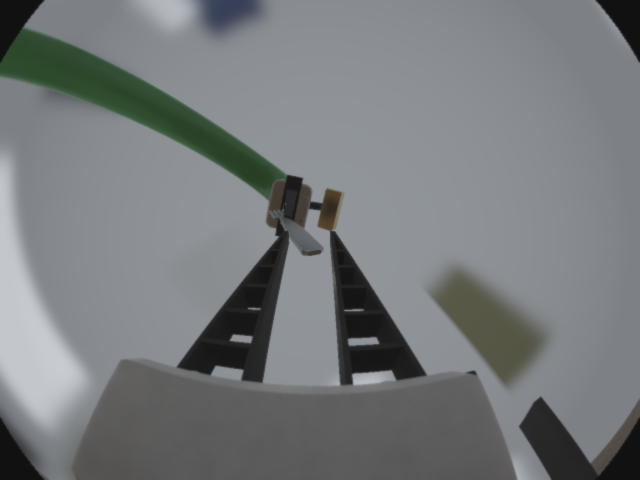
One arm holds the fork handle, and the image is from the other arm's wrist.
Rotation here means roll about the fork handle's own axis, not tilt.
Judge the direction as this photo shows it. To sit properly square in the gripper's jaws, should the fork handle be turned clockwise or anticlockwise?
clockwise
